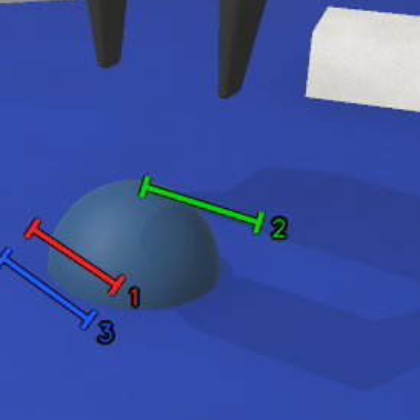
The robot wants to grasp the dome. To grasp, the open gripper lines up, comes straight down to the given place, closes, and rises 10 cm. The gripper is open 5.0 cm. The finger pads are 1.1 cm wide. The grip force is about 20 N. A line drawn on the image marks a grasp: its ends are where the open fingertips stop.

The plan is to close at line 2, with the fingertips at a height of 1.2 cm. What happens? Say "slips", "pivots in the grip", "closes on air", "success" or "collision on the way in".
closes on air
